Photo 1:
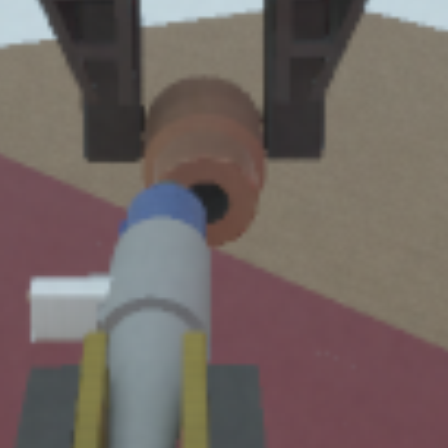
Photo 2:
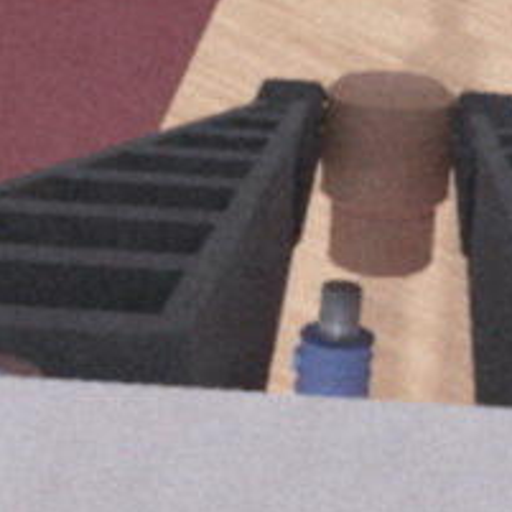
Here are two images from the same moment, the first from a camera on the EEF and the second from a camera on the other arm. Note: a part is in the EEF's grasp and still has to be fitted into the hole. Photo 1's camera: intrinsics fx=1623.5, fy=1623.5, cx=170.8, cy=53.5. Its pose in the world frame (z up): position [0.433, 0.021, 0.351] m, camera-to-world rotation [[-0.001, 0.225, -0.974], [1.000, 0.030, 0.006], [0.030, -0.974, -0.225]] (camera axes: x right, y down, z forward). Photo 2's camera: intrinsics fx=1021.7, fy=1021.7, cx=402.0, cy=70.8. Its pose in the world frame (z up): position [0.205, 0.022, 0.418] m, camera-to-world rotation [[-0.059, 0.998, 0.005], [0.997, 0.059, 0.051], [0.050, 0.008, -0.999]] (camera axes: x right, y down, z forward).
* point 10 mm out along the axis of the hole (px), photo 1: [206, 241]
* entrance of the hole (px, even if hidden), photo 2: [380, 259]
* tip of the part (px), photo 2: [342, 285]
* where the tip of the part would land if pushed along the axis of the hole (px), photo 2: [343, 263]
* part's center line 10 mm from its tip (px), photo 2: [335, 359]
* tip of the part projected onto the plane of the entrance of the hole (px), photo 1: [169, 187]
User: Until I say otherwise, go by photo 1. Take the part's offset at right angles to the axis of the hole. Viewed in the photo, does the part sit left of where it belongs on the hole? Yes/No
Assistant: Yes
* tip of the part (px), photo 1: [169, 198]
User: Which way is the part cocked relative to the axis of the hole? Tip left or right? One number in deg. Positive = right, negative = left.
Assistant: 2
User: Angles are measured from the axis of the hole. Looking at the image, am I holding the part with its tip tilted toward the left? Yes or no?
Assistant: No
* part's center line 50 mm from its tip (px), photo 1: [145, 414]
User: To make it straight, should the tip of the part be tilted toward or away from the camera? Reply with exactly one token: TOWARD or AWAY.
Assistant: TOWARD
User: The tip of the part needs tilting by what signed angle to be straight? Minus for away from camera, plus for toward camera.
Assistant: +3°
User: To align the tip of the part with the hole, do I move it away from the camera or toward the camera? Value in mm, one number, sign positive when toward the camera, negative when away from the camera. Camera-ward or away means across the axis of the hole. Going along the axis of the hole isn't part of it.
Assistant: -2.4
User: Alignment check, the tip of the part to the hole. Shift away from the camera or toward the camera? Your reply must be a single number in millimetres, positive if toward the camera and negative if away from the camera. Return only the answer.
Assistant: -2.4
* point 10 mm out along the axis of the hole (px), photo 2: [375, 330]
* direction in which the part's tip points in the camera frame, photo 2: [0.11, -0.99, -0.13]
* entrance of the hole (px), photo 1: [205, 203]
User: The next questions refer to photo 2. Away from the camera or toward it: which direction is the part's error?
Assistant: Toward the camera.
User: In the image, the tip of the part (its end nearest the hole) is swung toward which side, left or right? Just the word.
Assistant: right
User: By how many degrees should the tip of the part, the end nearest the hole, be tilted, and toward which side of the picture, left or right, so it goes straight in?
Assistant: 2° to the left
